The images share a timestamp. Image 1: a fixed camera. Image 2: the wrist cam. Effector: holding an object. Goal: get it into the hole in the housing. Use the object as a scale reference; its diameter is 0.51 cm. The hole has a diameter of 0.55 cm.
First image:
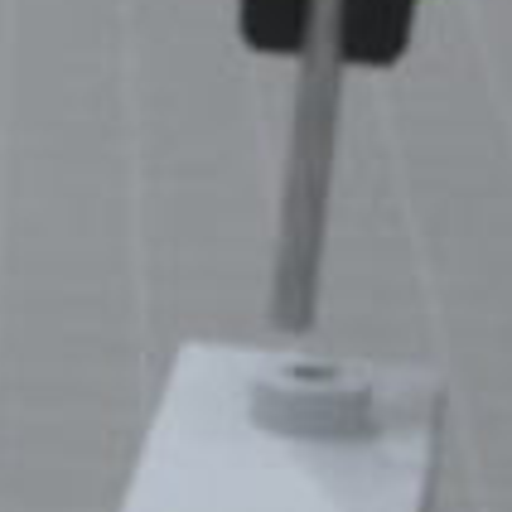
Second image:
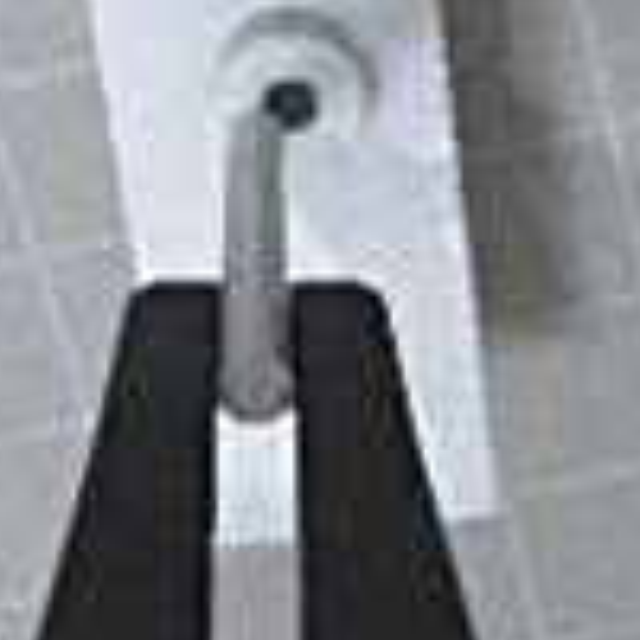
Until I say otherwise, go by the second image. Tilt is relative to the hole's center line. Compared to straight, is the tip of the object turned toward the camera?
No

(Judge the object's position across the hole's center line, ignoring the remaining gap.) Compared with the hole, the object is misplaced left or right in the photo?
Left

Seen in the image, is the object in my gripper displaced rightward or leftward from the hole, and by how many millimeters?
Leftward, 3 mm

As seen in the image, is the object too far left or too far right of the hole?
Too far left
